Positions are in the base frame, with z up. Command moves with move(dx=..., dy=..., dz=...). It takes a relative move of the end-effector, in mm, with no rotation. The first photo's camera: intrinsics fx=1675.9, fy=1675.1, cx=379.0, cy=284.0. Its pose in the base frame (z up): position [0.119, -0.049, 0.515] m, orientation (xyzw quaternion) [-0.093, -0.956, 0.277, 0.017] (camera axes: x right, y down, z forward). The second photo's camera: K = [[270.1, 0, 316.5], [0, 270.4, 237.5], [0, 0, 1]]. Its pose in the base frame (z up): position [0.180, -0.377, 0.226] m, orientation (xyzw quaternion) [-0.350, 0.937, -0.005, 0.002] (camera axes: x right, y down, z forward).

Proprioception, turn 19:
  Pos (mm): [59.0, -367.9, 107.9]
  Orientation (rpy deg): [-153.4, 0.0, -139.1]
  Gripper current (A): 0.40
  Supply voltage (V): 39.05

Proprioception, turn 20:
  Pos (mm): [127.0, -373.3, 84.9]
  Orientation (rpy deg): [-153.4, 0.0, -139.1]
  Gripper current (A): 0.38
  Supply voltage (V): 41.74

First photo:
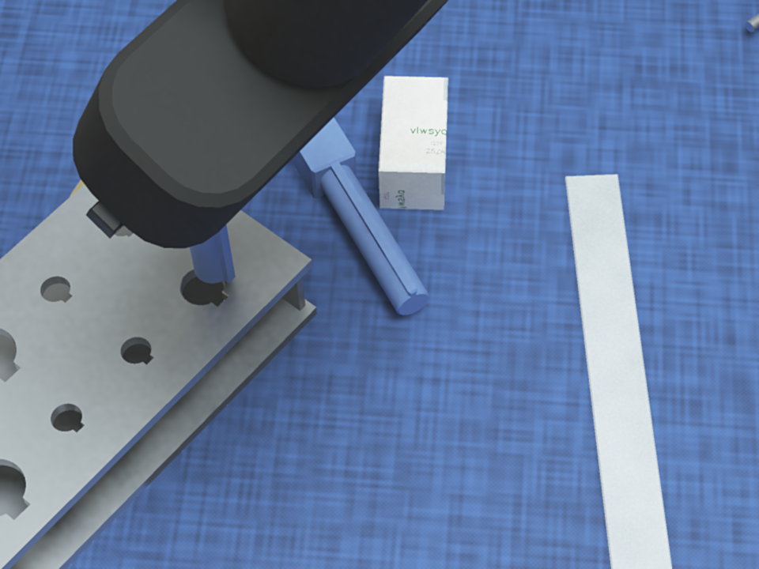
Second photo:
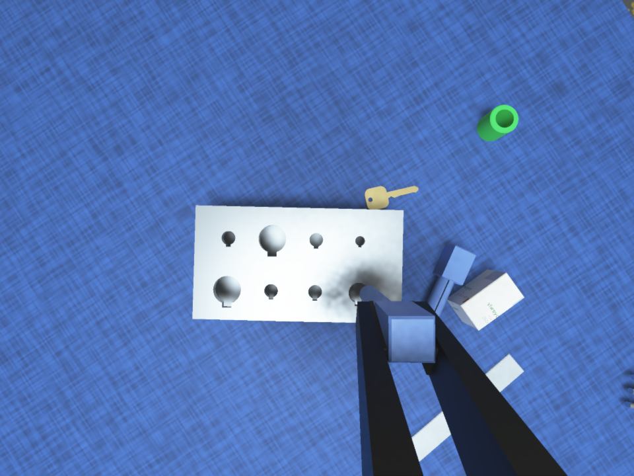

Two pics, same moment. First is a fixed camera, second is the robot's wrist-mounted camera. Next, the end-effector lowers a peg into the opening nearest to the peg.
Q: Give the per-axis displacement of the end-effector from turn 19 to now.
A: [68.0, -5.4, -23.0]
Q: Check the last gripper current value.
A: 0.38 A
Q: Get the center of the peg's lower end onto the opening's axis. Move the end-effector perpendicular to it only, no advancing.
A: move(dx=4.9, dy=4.1, dz=0.0)
